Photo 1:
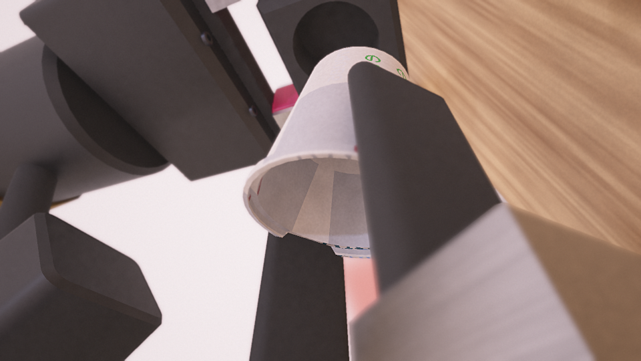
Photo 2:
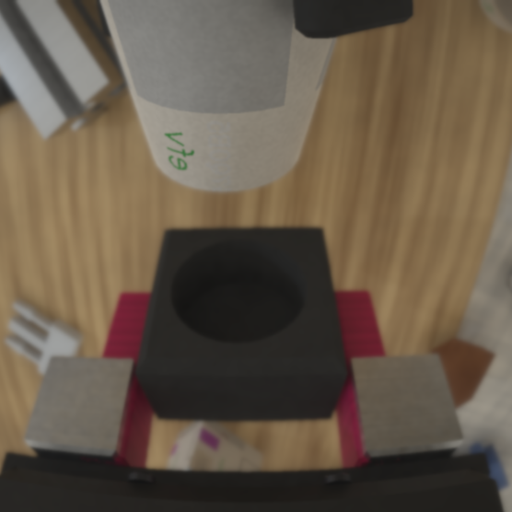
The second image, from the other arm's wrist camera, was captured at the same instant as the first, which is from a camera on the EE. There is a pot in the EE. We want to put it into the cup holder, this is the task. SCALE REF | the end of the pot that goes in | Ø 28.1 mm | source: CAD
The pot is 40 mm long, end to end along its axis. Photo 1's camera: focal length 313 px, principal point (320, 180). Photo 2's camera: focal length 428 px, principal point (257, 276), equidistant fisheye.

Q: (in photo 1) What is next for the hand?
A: Tilt the pot's back end 5° right and 4° closer to the camera, pivoting on its leading end. Move the pot 7.2 mm left and 3.6 mm farther from the camera. Then slide it straight in.
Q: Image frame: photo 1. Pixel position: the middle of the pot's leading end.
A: (358, 93)
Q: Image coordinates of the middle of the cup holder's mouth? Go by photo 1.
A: (336, 47)
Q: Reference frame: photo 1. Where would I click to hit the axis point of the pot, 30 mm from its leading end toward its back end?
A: (347, 181)
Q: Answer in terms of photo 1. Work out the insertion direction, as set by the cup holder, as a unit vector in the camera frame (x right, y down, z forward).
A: [0.06, -0.78, 0.63]
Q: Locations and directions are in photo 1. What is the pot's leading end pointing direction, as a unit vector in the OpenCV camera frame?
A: [0.15, -0.81, 0.56]
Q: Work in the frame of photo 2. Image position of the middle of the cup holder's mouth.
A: (238, 286)
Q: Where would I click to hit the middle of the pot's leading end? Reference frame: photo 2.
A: (226, 142)
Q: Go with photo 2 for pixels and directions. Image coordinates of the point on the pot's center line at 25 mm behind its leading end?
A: (225, 17)
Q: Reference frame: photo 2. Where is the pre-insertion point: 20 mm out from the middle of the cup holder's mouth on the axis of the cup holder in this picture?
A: (234, 216)
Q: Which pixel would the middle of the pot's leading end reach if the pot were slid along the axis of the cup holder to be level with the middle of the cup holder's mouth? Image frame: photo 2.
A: (233, 260)
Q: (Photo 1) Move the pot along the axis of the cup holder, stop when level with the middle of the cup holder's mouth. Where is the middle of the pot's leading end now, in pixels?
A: (357, 37)
